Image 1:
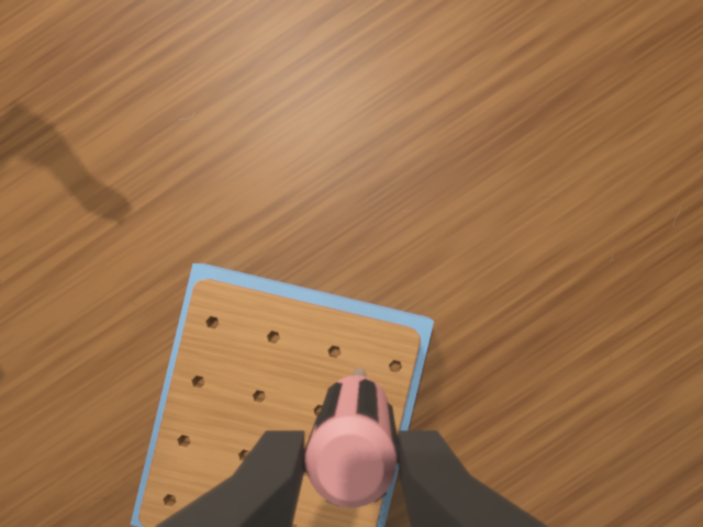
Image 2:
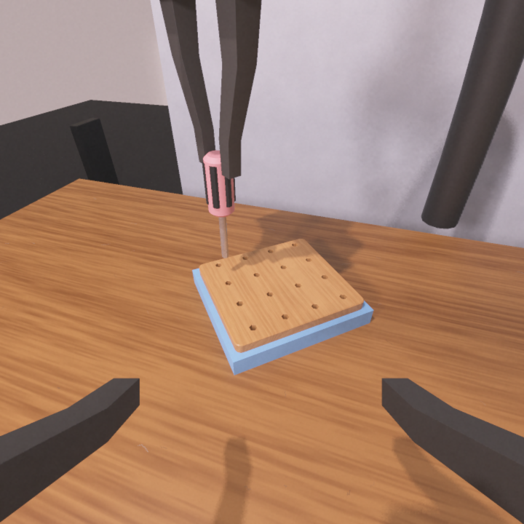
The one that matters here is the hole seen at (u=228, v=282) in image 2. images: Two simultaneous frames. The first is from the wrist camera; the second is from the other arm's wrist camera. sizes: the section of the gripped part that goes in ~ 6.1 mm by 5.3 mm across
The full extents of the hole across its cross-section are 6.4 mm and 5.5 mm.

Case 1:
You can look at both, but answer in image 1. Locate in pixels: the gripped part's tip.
[359, 374]
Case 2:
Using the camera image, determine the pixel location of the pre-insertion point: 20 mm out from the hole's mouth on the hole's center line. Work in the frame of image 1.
[332, 360]
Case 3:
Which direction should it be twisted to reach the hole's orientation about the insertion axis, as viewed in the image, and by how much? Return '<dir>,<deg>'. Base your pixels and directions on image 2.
clockwise,13
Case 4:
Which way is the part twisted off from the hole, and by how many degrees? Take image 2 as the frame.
Counterclockwise, 13°
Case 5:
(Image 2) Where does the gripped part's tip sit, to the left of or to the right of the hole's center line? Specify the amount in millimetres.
0.7 mm left
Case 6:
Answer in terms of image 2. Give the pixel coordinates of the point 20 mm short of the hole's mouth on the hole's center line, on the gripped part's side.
[227, 265]
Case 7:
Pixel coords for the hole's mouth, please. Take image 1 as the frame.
[334, 352]
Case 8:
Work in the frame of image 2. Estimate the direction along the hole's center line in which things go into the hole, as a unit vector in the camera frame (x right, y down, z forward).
[0.01, 0.78, 0.62]
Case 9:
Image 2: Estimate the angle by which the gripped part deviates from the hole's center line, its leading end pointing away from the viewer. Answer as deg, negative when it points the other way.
2
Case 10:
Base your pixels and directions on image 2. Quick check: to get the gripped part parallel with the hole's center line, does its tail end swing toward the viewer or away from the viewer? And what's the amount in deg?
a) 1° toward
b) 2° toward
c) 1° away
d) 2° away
d
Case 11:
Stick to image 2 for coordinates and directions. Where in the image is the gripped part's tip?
[225, 256]
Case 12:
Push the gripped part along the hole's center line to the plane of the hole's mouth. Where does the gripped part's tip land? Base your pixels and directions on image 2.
[227, 274]
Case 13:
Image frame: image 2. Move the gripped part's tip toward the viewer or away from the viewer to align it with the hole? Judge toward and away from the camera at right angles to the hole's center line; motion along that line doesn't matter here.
Toward
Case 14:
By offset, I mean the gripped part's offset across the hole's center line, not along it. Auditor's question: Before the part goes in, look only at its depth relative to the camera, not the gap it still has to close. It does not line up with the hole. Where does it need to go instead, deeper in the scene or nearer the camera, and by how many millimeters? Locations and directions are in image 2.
Nearer the camera, 12.5 mm
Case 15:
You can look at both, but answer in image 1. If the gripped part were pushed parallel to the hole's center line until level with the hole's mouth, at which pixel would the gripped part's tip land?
[358, 364]
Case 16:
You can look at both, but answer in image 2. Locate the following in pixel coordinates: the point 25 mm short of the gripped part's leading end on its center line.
[223, 233]
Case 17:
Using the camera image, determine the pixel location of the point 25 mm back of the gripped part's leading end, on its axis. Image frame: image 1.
[357, 389]
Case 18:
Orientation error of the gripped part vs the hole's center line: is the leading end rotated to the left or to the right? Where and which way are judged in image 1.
Right
